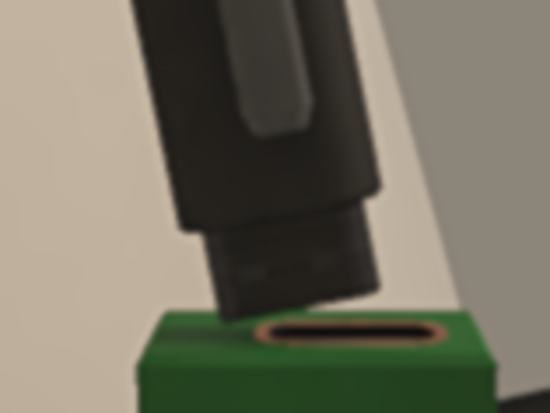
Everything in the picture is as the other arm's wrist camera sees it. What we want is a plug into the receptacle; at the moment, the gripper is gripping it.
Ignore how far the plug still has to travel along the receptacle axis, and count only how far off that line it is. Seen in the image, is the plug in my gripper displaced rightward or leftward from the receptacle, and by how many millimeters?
Leftward, 5 mm
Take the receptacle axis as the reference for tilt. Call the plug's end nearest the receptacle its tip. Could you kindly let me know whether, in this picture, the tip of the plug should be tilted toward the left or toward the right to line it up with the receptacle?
The tip should be tilted toward the left.
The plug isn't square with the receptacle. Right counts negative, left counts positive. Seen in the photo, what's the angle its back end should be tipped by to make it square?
-11°
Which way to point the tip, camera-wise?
Away from the camera.
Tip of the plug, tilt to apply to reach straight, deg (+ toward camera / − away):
-4°
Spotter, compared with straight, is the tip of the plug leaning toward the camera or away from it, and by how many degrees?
Toward the camera, 4°
